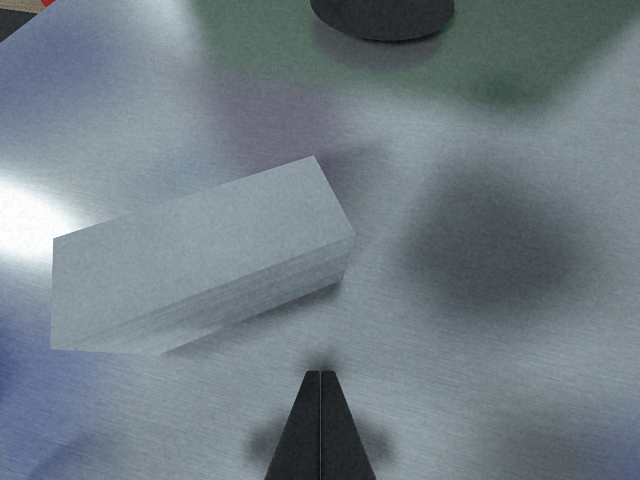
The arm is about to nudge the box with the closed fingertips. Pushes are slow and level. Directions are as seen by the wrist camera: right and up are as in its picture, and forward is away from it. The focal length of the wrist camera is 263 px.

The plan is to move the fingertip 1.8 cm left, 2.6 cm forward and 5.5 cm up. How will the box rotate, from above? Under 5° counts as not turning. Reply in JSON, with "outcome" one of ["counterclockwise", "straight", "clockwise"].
{"outcome": "counterclockwise"}

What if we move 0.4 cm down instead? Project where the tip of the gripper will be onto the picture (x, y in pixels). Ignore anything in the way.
[320, 390]
